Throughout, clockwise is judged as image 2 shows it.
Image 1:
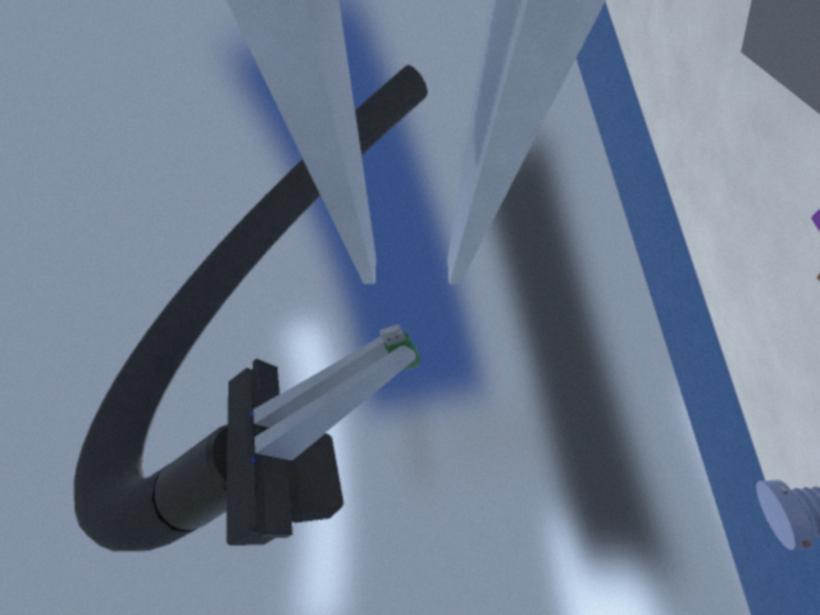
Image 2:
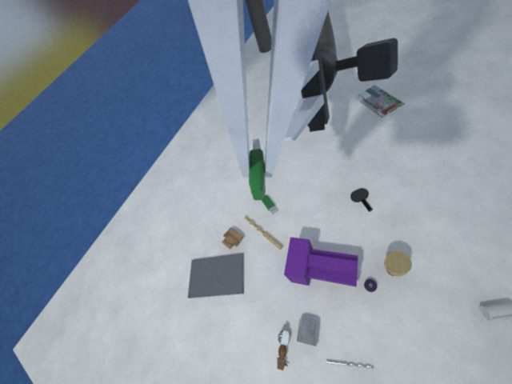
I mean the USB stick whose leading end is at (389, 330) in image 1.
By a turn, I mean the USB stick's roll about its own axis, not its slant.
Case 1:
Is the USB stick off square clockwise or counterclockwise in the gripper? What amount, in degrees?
7 degrees counterclockwise
